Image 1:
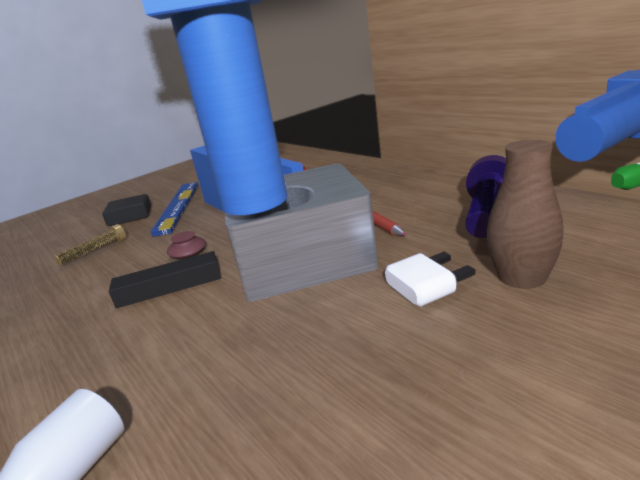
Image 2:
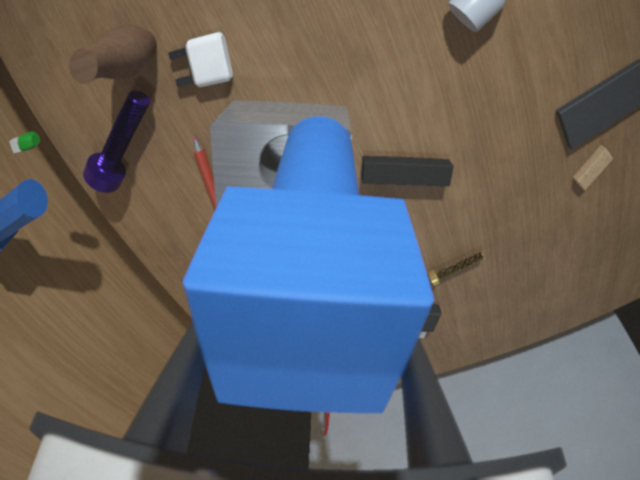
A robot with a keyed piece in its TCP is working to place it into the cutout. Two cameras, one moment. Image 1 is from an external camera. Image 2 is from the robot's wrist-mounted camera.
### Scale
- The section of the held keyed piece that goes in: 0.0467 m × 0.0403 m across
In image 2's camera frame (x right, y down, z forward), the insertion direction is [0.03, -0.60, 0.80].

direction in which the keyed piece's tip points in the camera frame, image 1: [0.15, 0.89, 0.44]
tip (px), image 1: (254, 201)
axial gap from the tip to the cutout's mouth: 8.5 mm
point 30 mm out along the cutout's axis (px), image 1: (271, 153)
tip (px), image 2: (318, 147)
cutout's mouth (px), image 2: (291, 166)
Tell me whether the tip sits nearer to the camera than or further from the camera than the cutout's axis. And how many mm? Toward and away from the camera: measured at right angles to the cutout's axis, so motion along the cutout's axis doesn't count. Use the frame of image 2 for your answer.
19.6 mm nearer
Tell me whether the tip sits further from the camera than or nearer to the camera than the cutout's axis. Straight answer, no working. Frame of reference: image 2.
nearer
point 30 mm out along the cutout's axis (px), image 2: (286, 188)
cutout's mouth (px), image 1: (280, 198)
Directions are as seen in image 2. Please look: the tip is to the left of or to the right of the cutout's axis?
right
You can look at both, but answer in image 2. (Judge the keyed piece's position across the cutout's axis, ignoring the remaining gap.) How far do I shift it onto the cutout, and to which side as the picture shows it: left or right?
15.3 mm to the left
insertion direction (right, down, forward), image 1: [0.15, 0.89, 0.44]
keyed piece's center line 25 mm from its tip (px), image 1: (245, 161)
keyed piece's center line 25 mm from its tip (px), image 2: (317, 164)
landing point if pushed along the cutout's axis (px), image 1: (257, 213)
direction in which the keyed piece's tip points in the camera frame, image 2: [0.03, -0.60, 0.80]
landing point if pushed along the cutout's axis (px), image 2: (319, 142)
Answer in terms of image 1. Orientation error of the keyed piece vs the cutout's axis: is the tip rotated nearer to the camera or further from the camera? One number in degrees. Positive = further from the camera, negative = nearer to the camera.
0
